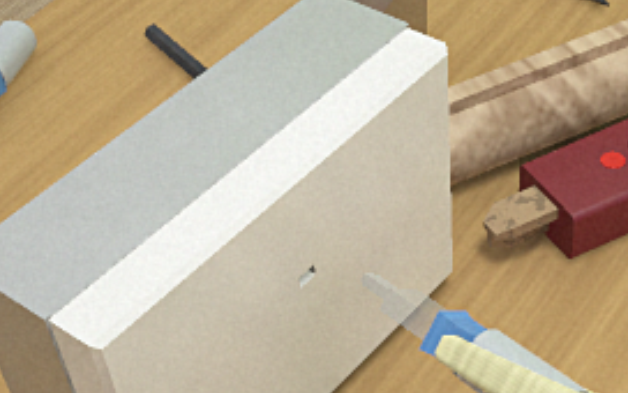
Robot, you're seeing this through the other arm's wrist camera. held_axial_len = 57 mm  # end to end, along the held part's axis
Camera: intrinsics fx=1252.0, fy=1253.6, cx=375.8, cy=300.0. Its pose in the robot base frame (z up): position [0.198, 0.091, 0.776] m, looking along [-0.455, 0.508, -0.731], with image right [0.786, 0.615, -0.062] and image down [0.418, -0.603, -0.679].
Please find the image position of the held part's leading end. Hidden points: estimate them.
[365, 276]

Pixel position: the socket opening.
[307, 276]

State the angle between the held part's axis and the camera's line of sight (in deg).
61 deg

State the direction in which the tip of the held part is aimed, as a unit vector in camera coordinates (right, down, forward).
[-0.72, -0.51, 0.47]

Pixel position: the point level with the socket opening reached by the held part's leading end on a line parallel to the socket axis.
[327, 256]

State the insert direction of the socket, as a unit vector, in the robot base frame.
[-1.00, 0.00, 0.00]

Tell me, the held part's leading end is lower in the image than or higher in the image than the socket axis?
higher

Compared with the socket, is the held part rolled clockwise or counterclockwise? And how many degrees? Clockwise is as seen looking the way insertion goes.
Unclear from this view: probably between 69 deg clockwise and 17 deg clockwise. A closer look or another angle would help.

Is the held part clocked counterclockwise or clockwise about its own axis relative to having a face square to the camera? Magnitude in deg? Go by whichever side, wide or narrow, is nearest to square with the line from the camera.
Hard to tell from this view: somewhere between 14 deg clockwise and 38 deg counterclockwise. I'd look again from closer, or from another side.

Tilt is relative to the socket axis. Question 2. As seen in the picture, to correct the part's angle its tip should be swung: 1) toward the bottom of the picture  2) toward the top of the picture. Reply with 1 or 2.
1

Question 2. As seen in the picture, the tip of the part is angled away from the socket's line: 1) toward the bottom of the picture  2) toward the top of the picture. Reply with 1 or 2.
2

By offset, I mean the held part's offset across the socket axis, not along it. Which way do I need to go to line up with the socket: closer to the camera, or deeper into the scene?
Closer to the camera.

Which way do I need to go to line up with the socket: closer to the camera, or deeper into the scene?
Closer to the camera.

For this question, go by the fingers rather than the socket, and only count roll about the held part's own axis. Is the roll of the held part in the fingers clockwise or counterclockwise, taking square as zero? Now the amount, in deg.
Hard to tell from this view: somewhere between 2 deg counterclockwise and 54 deg counterclockwise. I'd look again from closer, or from another side.

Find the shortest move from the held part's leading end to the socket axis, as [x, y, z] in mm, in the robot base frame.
[0.0, -7.1, -0.6]

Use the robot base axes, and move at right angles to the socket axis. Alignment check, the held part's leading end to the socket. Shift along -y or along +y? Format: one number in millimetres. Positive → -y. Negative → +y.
7
